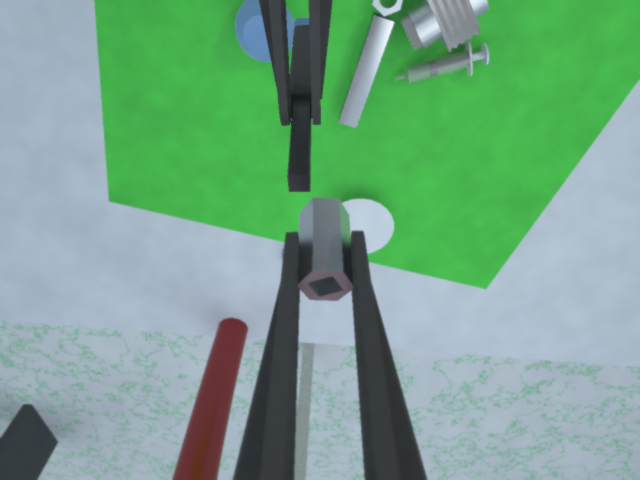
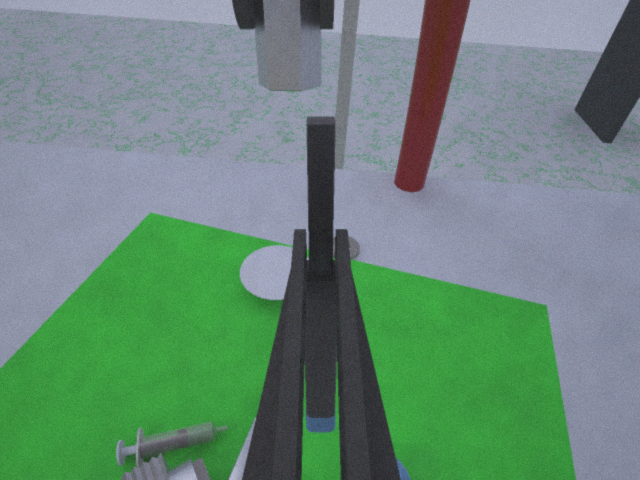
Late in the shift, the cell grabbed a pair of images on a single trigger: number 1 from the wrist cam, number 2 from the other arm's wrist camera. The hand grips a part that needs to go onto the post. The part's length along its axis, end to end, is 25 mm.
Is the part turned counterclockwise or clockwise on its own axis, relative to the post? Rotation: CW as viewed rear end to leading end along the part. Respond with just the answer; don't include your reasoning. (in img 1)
counterclockwise
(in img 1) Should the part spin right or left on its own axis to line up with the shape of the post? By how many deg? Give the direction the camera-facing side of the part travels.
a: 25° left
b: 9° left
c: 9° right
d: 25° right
d
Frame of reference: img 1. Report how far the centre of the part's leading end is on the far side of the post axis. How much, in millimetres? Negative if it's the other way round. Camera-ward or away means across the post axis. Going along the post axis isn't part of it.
5.5
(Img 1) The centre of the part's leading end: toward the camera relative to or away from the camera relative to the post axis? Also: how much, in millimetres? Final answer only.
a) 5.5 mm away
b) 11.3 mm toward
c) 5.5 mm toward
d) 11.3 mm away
a
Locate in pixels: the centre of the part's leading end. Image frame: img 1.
[324, 213]
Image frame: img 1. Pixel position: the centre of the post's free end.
[299, 183]
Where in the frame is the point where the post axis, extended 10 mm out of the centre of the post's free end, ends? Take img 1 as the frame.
[298, 208]
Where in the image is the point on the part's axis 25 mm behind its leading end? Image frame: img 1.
[325, 285]
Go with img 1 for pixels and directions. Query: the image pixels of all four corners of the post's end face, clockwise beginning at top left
[287, 175], [309, 174], [310, 191], [288, 192]
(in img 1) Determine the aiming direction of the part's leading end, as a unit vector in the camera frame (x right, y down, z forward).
[-0.01, -0.75, 0.66]
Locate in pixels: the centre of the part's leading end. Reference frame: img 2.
[289, 85]
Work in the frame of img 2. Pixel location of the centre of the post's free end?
[321, 120]
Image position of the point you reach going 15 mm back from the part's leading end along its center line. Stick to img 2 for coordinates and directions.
[287, 9]
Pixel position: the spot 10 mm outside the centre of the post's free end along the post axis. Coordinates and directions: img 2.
[321, 71]
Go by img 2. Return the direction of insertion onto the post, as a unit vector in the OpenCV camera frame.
[0.00, 0.85, 0.52]
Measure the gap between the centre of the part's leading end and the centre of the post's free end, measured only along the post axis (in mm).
6.2 mm
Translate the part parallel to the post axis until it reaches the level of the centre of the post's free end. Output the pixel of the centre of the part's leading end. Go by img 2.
[291, 113]
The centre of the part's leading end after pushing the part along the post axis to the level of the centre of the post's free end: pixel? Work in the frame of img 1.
[324, 198]
